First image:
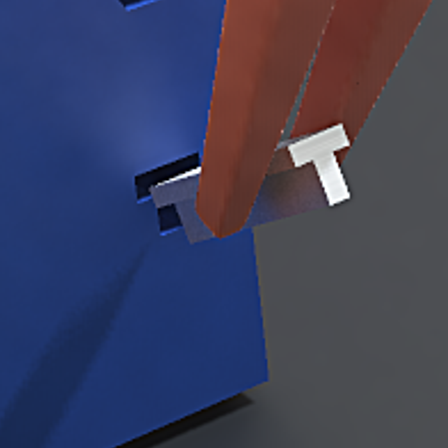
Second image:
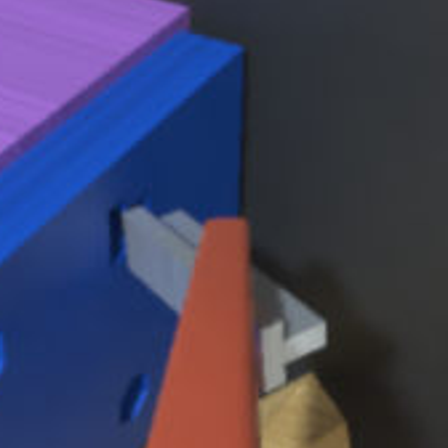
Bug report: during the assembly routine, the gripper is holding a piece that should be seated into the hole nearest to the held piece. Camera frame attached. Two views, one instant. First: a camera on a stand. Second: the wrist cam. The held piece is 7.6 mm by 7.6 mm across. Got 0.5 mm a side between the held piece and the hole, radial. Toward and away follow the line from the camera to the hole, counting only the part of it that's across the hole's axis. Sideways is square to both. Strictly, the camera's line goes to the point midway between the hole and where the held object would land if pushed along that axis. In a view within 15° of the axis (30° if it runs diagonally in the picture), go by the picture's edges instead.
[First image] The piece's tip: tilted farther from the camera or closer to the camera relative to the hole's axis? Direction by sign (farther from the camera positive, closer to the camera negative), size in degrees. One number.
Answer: +17.0

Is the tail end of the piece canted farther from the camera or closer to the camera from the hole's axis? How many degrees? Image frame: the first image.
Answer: Closer, 17.0 deg

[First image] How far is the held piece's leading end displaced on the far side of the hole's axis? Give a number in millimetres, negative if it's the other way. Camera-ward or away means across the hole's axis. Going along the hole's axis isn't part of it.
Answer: +0.1

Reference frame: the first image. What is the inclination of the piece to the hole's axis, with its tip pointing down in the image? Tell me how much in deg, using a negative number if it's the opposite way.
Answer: +24.7

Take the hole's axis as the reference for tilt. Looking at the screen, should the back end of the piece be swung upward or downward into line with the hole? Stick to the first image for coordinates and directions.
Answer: downward

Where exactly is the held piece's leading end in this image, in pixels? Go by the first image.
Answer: (187, 208)

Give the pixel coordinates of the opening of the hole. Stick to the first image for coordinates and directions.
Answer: (170, 197)

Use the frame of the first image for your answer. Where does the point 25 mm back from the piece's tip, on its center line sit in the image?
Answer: (309, 173)

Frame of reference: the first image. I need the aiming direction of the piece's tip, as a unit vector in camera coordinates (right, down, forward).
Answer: [-0.63, 0.13, 0.77]

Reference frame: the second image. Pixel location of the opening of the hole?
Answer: (129, 222)

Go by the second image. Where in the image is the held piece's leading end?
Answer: (154, 230)

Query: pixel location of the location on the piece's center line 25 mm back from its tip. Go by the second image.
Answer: (274, 330)

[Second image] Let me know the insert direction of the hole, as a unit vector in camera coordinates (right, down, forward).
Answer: [-0.89, -0.26, 0.38]

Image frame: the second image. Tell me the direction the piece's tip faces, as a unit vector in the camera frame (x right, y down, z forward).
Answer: [-0.55, -0.33, 0.77]

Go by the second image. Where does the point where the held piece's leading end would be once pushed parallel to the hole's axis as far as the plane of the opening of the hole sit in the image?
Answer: (129, 221)

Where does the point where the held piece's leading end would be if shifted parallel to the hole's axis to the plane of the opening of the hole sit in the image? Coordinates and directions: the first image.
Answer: (170, 198)

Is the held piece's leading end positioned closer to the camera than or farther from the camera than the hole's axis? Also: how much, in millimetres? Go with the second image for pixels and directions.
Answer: Farther, 0.1 mm

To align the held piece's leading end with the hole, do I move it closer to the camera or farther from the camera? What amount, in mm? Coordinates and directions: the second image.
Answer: Closer, 0.1 mm
